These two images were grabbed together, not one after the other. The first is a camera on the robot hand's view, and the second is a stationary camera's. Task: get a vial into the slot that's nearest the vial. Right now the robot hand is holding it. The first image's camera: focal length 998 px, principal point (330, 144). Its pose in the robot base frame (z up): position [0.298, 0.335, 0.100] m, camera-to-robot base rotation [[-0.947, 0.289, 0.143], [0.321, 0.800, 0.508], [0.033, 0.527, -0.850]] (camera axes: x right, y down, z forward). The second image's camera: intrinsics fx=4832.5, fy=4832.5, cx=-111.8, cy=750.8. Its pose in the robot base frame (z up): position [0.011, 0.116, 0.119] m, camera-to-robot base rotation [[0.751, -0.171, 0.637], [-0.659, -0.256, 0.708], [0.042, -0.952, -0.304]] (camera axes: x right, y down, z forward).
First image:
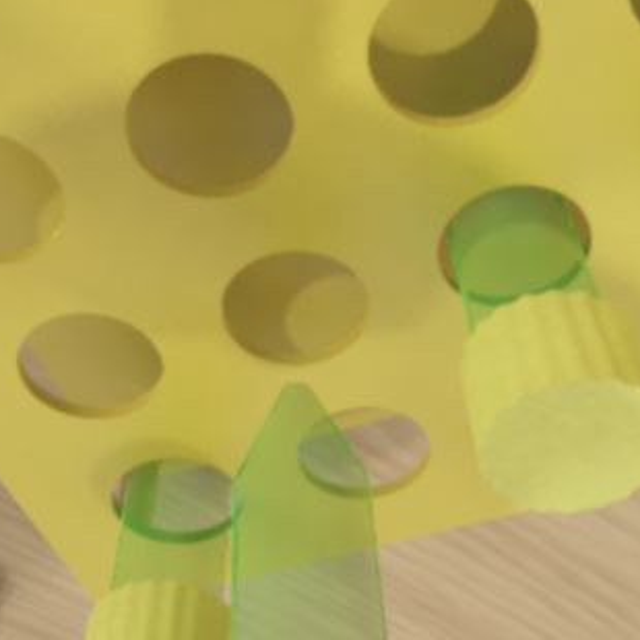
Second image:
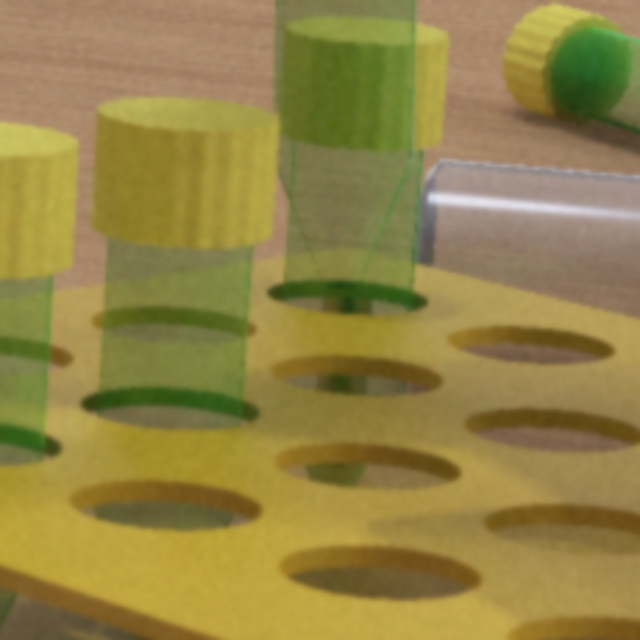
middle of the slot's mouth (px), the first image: (295, 310)
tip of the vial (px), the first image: (296, 392)
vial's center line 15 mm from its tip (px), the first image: (303, 524)
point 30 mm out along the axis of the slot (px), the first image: (296, 568)
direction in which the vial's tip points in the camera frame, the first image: [-0.07, -0.56, 0.82]
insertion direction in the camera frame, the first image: [-0.03, -0.53, 0.85]
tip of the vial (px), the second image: (340, 284)
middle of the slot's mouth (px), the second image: (356, 375)
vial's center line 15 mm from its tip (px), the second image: (343, 116)
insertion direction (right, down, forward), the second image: [-0.04, 0.95, 0.30]
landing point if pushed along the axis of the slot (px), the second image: (334, 364)
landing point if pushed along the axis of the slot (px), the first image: (295, 341)
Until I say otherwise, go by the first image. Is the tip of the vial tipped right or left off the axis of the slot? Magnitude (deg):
left, 2.2 deg
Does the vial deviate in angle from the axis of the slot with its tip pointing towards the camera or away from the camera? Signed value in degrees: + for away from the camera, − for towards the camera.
-2.4
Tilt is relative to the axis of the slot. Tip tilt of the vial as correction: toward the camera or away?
As correction, the tip should be tilted 2.4° away from the camera.
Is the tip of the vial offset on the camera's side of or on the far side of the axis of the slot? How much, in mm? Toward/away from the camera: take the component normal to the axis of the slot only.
far side, 4.3 mm
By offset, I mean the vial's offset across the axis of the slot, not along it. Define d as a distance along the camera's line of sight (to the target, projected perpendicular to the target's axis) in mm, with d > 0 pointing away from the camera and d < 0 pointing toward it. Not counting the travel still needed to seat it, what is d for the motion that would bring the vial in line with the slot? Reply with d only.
-4.3
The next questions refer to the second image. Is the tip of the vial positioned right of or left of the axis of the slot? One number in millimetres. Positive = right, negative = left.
-2.0
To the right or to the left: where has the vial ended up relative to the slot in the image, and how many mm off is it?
To the left, 2.0 mm
